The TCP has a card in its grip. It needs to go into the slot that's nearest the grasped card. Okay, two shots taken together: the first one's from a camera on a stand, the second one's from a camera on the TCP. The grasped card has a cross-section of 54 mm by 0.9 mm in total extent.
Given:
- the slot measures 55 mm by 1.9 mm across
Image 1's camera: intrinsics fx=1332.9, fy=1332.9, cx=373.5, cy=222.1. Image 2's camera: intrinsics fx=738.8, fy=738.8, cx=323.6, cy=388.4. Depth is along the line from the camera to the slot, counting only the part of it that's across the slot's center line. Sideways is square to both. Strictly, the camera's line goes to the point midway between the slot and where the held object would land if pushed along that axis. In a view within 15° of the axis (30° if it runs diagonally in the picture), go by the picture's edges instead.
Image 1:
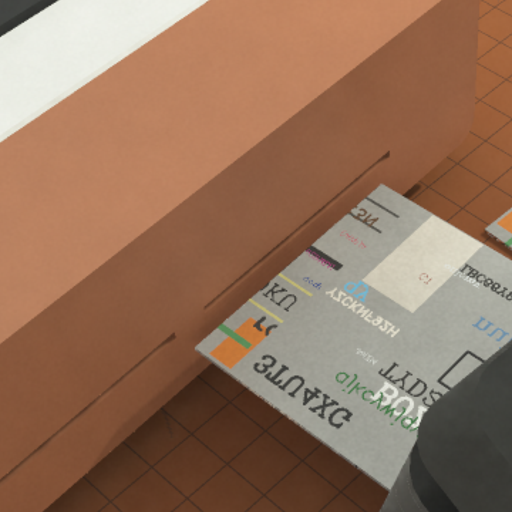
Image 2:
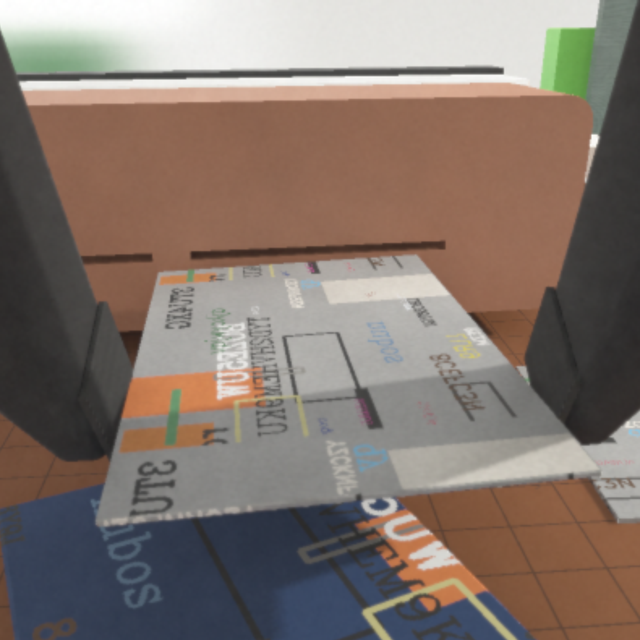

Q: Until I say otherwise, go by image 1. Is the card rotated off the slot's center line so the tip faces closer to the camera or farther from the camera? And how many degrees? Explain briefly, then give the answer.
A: If it were straight, the card would be seen about 61° from end-on
It's seen about 61° from end-on
Its rear end leans 61 - 61 = 0°
Final answer: 0 deg
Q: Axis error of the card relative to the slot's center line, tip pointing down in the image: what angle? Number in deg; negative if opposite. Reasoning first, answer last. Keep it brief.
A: Tip at (292, 262)
30 mm back along its center line: (409, 339)
If it were straight, that would be at (410, 338)
The difference has a component of 0.8 px down in the image
At about 5.36 px/mm, that's 0.8 / 5.36 = 0.1 mm
Its rear end leans asin(0.1 / 30) = 0° that way
Final answer: 0
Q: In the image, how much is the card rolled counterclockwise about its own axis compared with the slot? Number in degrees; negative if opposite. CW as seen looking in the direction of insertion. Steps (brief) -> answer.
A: Across its tip, its midline runs from (199, 343) to (376, 188)
Matched to the slot, that would run from (199, 341) to (376, 190)
So it's rolled about 1° counterclockwise
Final answer: 1
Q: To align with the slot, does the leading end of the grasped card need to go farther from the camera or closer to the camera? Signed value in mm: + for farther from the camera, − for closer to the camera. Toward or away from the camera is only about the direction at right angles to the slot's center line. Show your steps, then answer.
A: Image 1: tip at (292, 262), slot at (302, 227)
Image 2: tip at (289, 265), slot at (320, 250)
Let g be the gap along the axis, d the offset away from image 1's camera, and s the offset downward in image 1
s ≈ 6.9 mm
In image 1 it looks 2.0 mm out along the axis: 0.87 g + 0.49 d - 0.01 s = 2.0
In image 2 it looks -0.1 mm out along the axis: 0.3 g + 0.95 d + 0.13 s = -0.1
Solving: g = 3.6 mm, d = -2.2 mm
Final answer: 2.2
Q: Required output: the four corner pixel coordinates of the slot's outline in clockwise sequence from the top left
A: (205, 305), (388, 151), (388, 157), (206, 311)
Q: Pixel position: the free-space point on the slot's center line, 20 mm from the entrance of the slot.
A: (378, 275)
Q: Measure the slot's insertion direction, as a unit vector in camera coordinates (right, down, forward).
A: [-0.76, -0.46, 0.45]
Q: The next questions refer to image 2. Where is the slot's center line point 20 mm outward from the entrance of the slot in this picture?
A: (334, 279)
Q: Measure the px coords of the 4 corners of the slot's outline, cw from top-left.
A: (192, 251), (443, 240), (443, 249), (192, 260)
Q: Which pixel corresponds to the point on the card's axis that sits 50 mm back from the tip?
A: (317, 361)
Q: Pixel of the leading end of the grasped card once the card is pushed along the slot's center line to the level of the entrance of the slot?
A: (288, 260)
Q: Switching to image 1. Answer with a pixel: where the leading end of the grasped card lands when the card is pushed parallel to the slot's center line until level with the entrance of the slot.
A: (279, 253)
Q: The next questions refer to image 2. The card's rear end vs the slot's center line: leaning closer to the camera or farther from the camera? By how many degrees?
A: 0 deg
